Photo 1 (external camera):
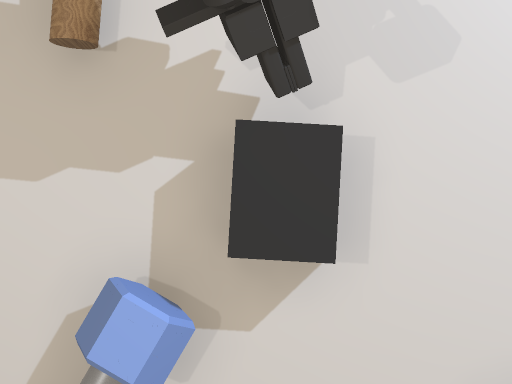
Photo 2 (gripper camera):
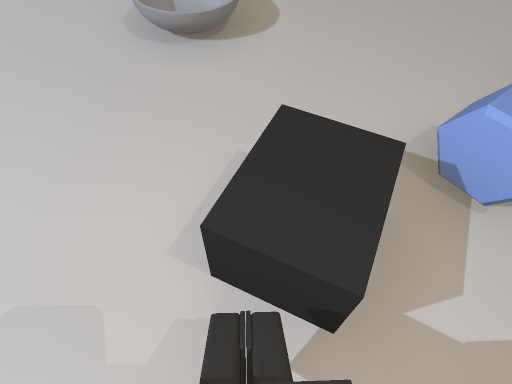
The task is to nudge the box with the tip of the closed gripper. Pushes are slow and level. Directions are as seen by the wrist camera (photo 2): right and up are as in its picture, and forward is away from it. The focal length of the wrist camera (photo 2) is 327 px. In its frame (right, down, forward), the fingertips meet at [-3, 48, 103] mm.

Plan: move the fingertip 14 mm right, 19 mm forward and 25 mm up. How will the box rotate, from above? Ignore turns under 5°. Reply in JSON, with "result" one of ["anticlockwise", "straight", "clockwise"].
{"result": "straight"}
